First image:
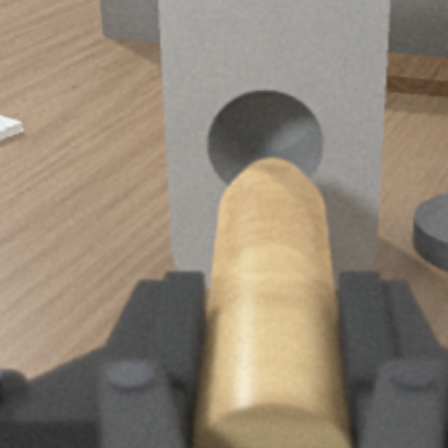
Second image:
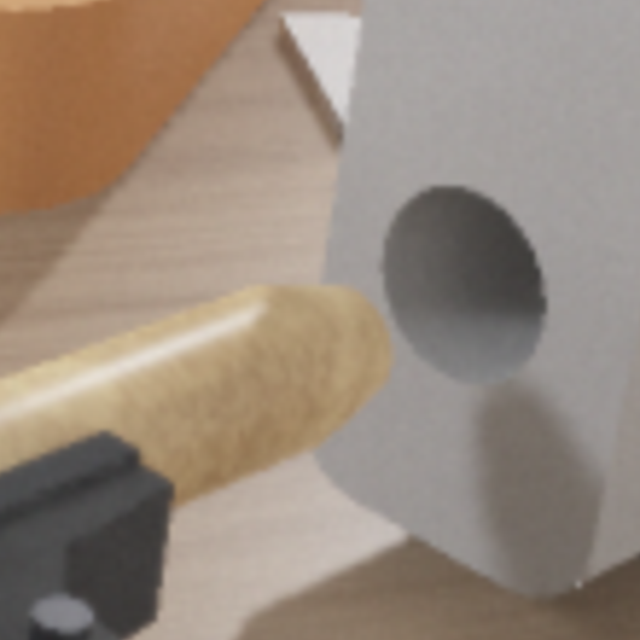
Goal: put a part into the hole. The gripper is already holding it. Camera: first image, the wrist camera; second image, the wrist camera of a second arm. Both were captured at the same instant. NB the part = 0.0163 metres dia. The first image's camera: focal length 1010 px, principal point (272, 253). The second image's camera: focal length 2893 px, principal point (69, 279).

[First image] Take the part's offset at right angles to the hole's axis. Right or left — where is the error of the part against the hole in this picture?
Right

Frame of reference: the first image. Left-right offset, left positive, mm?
-1.2 mm

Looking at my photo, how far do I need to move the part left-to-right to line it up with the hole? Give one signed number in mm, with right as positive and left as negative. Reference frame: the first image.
-1.2 mm
